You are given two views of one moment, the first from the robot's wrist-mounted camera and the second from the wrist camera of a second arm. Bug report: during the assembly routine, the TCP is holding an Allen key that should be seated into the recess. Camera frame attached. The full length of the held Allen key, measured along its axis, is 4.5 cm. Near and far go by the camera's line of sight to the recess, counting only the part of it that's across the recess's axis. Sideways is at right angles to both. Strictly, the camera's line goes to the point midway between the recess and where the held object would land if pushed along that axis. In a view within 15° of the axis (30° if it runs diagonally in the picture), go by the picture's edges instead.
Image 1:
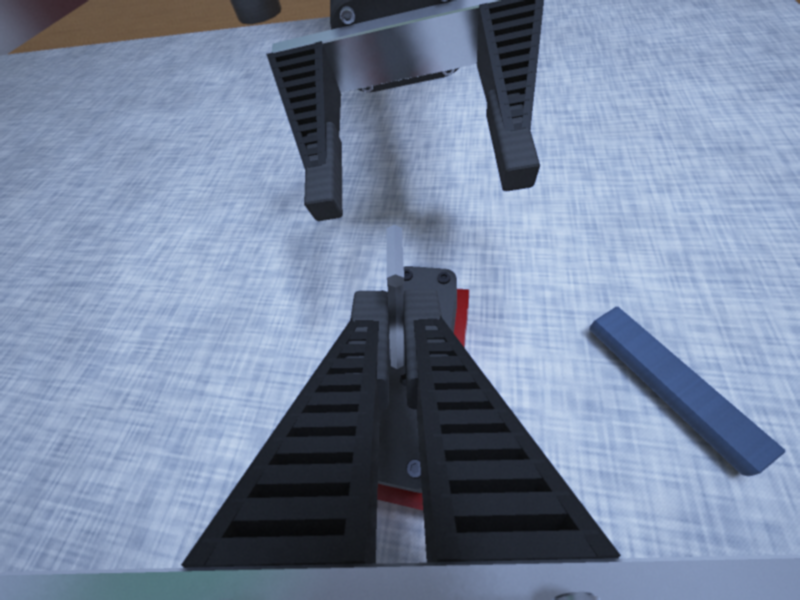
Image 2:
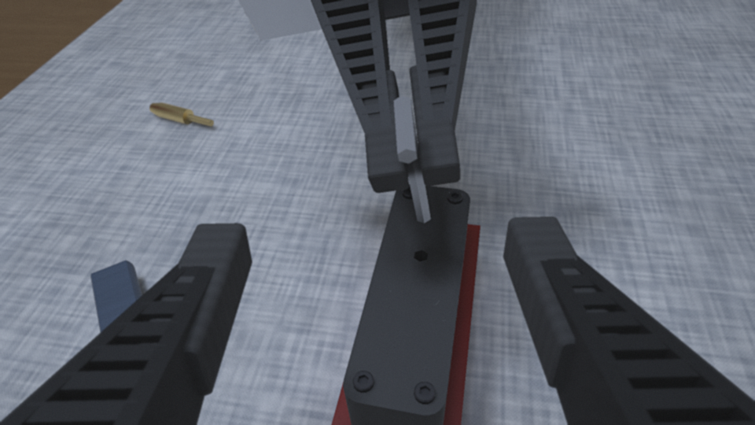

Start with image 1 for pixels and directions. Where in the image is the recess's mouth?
(405, 379)
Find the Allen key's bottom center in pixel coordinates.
(397, 363)
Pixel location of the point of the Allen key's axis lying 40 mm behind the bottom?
(395, 281)
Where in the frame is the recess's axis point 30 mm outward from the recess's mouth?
(393, 346)
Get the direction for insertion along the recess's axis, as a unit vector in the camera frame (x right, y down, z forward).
[0.15, 0.55, 0.82]
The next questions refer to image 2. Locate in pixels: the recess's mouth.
(420, 255)
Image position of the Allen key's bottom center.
(423, 217)
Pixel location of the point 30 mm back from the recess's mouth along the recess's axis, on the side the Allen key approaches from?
(422, 187)
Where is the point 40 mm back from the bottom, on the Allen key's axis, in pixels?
(405, 118)
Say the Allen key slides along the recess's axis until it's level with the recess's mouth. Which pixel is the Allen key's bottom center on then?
(422, 255)
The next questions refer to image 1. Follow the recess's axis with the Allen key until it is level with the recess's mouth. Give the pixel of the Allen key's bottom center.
(403, 380)
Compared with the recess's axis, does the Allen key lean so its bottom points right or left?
Left
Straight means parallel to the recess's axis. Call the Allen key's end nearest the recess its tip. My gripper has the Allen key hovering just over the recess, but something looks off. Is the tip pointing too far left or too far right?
Too far left.
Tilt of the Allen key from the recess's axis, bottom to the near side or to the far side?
Near side
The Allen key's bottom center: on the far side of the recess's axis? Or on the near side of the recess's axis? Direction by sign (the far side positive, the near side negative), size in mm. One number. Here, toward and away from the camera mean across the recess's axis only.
0
